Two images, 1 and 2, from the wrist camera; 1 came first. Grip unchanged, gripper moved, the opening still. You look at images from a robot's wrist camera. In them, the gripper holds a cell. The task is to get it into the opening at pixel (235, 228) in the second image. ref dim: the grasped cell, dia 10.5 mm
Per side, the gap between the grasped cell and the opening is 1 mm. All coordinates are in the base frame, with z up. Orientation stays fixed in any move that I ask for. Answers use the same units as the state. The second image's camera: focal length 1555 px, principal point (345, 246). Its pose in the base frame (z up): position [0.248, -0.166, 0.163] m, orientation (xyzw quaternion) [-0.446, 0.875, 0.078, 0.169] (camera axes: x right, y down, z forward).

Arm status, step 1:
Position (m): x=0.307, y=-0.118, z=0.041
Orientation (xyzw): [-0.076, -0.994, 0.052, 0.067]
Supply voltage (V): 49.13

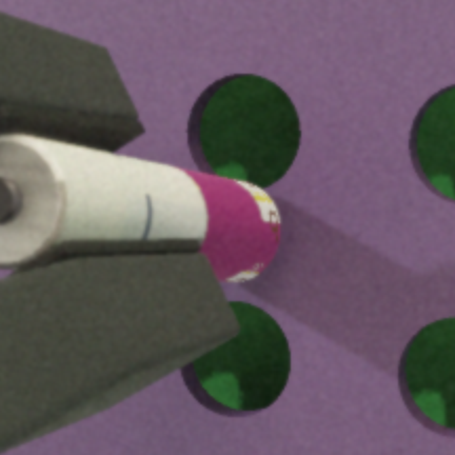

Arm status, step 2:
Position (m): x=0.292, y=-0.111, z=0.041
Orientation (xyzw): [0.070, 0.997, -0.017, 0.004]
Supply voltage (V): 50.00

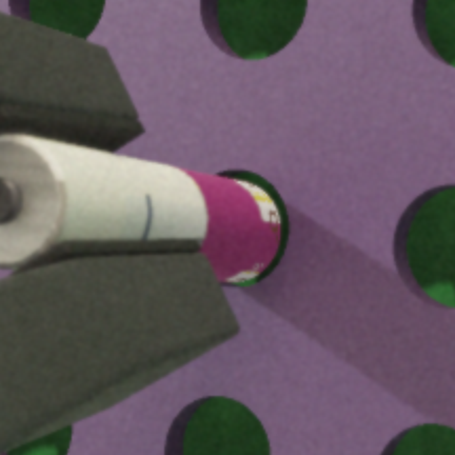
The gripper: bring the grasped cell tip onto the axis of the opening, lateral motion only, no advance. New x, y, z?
x=0.293, y=-0.111, z=0.041

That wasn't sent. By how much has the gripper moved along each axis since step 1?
x=-0.015, y=0.007, z=0.000
